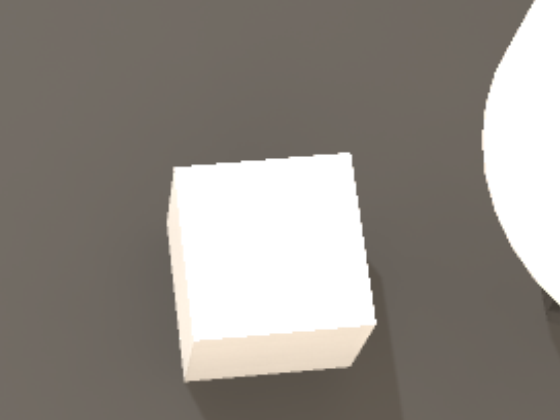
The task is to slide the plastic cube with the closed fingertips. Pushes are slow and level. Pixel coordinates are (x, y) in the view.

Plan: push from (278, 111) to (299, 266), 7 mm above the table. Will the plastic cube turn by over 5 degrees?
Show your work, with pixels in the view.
In the view, it goes mostly down.
The center of mass is at (265, 270). Projected to the push's height, it's at (260, 283).
The push's line passes right of the center of mass.
Pushing down, right of the center of mass, turns it clockwise.
Answer: Yes
